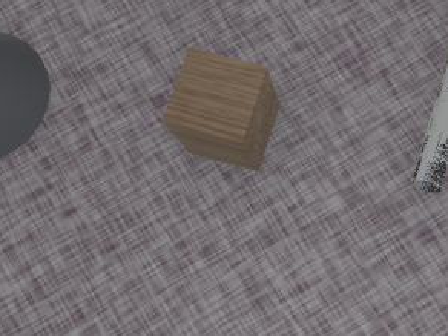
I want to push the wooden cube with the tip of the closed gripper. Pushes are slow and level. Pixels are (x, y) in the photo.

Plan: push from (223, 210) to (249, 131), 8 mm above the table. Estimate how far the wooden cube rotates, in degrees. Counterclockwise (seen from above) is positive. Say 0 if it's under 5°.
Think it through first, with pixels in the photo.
In the photo, it goes mostly up.
The center of mass is at (225, 112). Projected to the push's height, it's at (231, 122).
The push's line passes right of the center of mass.
Pushing up, right of the center of mass, turns it counterclockwise.
Answer: 28
